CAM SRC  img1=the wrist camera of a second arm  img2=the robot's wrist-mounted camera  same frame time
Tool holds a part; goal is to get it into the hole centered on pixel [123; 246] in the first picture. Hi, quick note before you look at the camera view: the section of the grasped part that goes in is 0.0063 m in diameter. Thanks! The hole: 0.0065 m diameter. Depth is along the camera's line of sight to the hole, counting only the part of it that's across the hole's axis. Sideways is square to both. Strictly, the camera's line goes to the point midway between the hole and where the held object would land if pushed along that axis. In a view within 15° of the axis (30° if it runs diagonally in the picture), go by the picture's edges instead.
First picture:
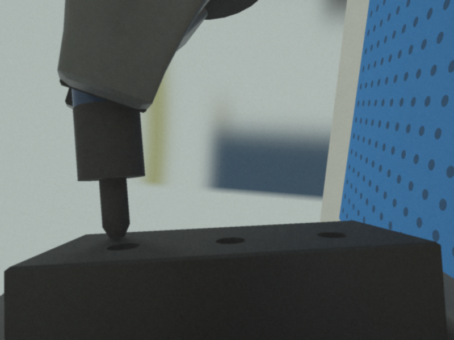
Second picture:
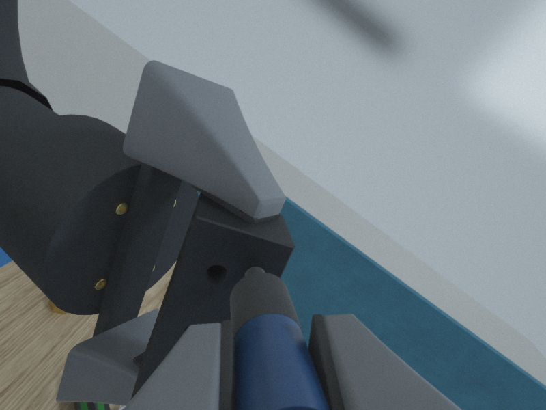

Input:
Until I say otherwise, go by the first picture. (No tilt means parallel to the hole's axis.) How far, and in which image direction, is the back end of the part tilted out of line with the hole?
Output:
3° to the left

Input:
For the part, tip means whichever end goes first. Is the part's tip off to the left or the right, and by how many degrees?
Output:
The right, 3°

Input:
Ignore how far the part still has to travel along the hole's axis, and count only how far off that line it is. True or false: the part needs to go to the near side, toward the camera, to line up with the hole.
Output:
True

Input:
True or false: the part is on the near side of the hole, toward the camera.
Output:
False

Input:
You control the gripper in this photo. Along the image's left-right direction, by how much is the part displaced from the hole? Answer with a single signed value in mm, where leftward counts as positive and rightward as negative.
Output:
+1.2 mm

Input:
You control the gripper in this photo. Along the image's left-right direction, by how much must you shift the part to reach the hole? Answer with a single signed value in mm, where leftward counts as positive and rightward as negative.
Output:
-1.2 mm
